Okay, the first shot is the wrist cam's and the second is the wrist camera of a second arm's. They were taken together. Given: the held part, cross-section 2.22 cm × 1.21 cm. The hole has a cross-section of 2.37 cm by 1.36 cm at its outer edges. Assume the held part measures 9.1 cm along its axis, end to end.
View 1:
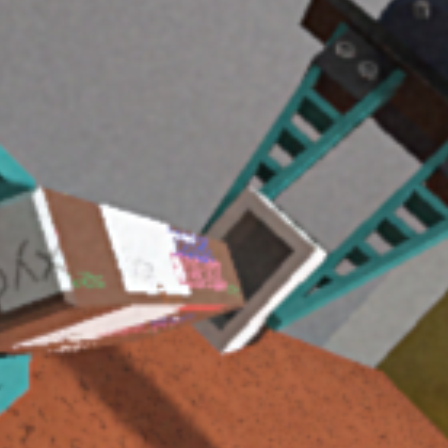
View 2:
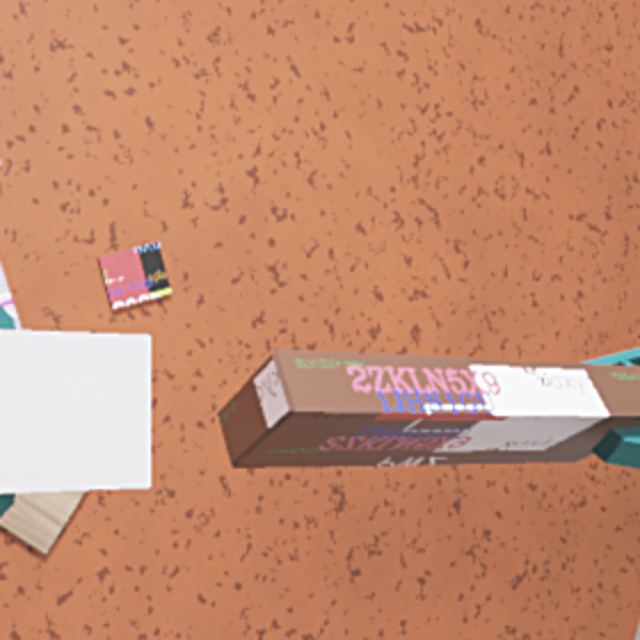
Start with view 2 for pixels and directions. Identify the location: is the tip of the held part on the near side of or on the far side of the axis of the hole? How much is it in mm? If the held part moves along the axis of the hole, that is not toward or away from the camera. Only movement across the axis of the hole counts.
7.0 mm to the far side

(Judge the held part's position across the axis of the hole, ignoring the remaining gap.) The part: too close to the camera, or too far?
Too far

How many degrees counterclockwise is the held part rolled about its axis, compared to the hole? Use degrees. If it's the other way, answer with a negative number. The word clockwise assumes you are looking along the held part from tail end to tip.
-29

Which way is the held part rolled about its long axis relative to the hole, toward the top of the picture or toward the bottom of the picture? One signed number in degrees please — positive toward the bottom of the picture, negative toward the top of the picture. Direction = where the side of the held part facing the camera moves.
-29

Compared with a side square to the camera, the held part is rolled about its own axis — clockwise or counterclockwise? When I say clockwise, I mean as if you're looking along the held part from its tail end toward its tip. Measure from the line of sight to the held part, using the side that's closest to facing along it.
clockwise

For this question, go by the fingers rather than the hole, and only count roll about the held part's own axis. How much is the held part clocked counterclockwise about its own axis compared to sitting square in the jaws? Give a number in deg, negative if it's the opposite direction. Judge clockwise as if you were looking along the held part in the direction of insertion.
20

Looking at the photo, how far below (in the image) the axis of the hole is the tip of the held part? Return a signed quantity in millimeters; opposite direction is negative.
0.1

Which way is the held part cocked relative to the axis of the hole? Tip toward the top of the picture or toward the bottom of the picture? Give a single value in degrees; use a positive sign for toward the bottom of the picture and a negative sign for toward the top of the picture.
-1
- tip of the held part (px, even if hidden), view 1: x=181, y=293
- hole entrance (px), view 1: x=234, y=270
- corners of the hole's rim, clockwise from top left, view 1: x=248, y=208, x=295, y=250, x=220, y=331, x=175, y=289
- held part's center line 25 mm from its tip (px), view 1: x=144, y=291
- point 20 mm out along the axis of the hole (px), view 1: x=216, y=267
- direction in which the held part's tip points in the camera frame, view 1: [0.26, 0.02, 0.96]
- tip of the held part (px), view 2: x=249, y=411
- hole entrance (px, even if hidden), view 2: x=111, y=411
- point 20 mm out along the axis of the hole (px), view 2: x=225, y=411
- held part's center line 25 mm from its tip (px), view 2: x=364, y=413
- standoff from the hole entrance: 29.0 mm
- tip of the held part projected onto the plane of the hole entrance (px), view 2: x=96, y=411
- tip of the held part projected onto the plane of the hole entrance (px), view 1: x=212, y=293

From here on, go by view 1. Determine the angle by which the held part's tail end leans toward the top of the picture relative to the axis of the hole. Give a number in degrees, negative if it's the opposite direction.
0
